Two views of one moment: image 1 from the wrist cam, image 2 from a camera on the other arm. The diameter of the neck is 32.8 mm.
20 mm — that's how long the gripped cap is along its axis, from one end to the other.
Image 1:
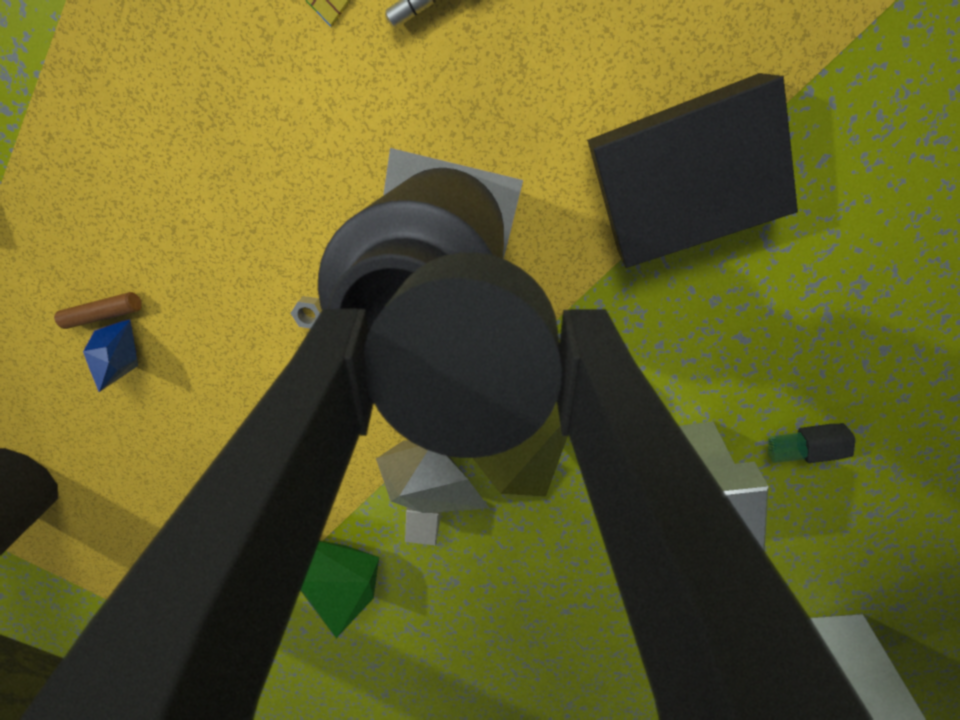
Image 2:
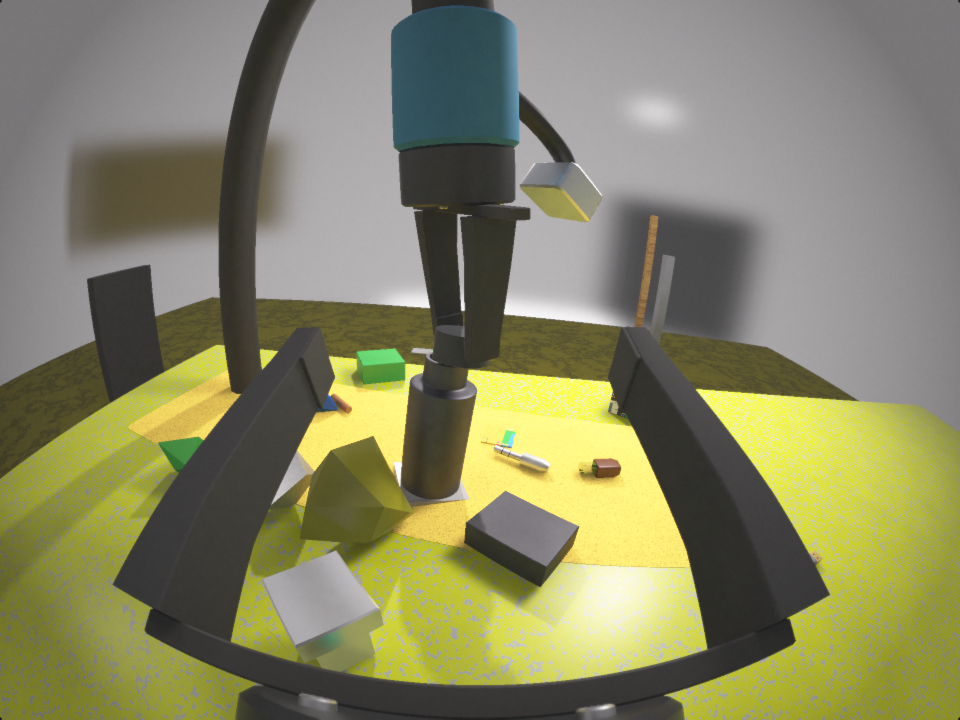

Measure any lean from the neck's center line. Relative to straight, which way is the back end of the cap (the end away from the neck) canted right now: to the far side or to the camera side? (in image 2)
Far side
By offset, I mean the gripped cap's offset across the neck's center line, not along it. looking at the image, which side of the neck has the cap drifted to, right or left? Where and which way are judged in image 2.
right
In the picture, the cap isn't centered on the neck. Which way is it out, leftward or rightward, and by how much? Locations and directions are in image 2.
Rightward, 8.9 mm
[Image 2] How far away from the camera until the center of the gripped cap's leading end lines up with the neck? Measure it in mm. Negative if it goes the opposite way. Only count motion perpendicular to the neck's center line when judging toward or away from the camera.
16.2
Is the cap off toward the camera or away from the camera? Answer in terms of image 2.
toward the camera
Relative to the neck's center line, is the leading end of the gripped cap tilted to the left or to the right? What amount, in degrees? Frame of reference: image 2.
right, 2°
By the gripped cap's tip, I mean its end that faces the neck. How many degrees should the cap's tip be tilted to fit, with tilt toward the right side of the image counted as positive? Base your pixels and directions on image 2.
-2°
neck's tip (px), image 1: (395, 323)
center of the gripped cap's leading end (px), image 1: (472, 336)
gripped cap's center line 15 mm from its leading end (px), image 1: (463, 364)
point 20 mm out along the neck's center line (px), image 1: (377, 358)
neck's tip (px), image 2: (447, 358)
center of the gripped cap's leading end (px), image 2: (460, 359)
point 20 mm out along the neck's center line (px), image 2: (451, 331)
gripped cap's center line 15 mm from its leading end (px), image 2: (463, 338)
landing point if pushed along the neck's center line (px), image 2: (459, 367)
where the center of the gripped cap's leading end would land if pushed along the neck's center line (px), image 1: (473, 327)
